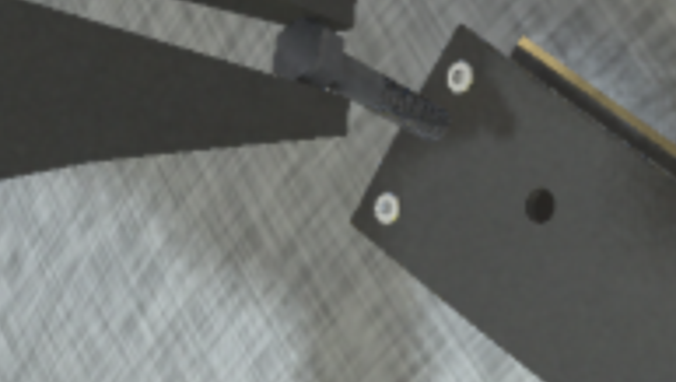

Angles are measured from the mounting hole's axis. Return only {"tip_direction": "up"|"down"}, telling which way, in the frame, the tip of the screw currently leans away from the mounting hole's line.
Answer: {"tip_direction": "down"}
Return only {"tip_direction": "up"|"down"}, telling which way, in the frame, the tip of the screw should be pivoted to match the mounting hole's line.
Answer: {"tip_direction": "up"}
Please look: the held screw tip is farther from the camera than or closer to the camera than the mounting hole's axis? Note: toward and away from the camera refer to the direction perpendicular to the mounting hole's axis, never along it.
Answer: Closer
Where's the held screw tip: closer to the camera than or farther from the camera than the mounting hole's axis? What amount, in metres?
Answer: Closer, 0.0021 m
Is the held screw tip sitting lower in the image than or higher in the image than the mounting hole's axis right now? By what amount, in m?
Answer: Higher, 0.0068 m
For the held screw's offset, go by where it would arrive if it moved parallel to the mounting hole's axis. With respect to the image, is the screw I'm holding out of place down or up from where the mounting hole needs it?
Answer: up
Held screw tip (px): (435, 124)
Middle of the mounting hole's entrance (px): (540, 205)
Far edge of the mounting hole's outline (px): (525, 202)
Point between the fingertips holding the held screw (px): (334, 65)
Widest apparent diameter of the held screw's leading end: 37 px
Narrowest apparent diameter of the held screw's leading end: 29 px
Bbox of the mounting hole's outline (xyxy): [524, 187, 555, 223]
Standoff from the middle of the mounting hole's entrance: 0.0309 m
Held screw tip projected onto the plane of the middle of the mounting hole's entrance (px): (564, 156)
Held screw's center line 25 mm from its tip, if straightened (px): (296, 89)
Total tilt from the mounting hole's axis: 7.7°
